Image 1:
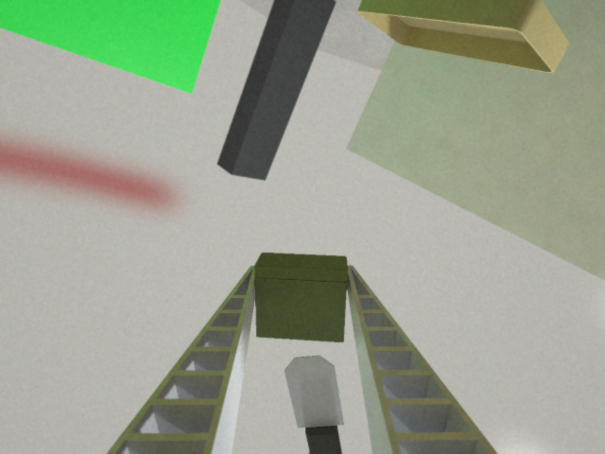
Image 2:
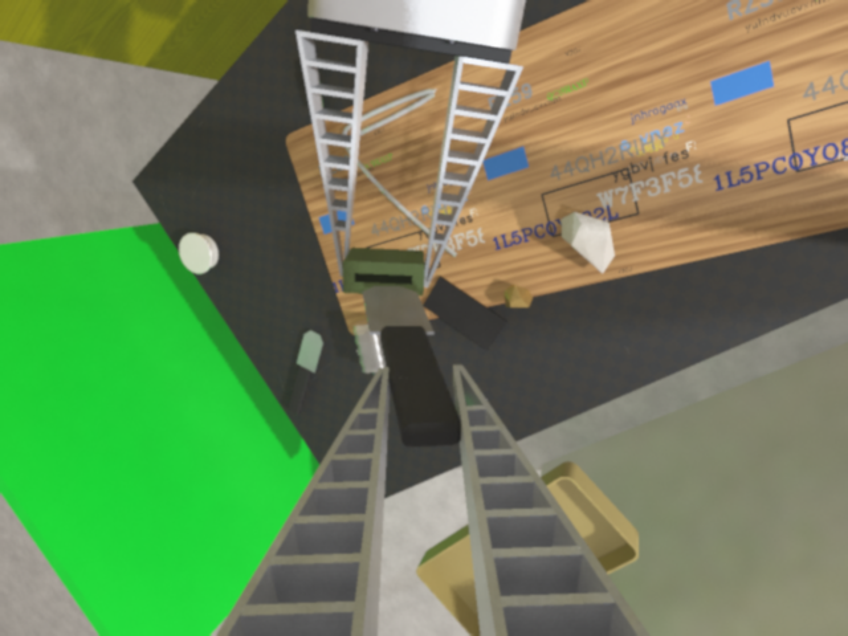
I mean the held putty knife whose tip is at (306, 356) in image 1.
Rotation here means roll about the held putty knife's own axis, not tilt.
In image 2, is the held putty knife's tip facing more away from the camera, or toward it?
Away
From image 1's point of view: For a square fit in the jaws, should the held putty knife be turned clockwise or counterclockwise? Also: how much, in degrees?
Clockwise, 6 degrees
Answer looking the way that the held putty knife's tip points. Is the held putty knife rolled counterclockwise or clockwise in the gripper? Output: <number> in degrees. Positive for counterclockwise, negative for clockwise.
-6
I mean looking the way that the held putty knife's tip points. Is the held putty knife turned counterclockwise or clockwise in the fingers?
Clockwise
